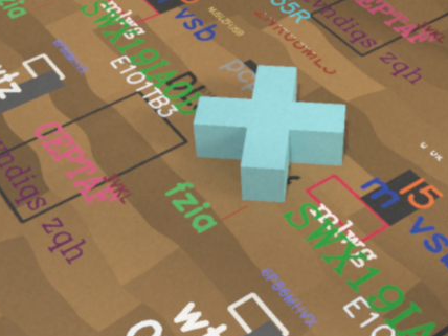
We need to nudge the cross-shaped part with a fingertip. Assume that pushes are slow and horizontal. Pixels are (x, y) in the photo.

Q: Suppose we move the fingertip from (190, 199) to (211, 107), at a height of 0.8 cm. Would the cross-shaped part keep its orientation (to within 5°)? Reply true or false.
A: false
